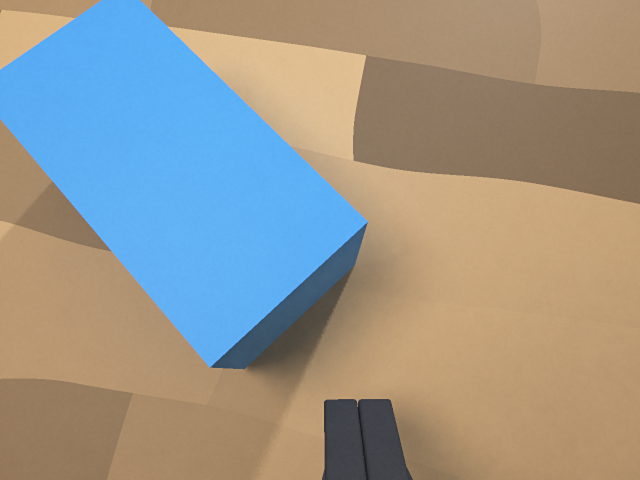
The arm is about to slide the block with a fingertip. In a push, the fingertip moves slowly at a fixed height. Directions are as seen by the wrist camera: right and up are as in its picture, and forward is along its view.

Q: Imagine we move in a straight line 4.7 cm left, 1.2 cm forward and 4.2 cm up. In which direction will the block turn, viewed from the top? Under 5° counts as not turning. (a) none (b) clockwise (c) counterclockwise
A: b

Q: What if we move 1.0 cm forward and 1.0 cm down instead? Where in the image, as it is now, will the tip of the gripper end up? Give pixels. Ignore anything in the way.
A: [354, 429]

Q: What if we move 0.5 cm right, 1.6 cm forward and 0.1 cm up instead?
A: [367, 388]

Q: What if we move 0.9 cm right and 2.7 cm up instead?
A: [387, 317]

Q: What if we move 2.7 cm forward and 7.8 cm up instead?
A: [350, 155]

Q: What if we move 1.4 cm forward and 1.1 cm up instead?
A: [353, 357]

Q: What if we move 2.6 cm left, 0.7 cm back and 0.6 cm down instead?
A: [266, 440]
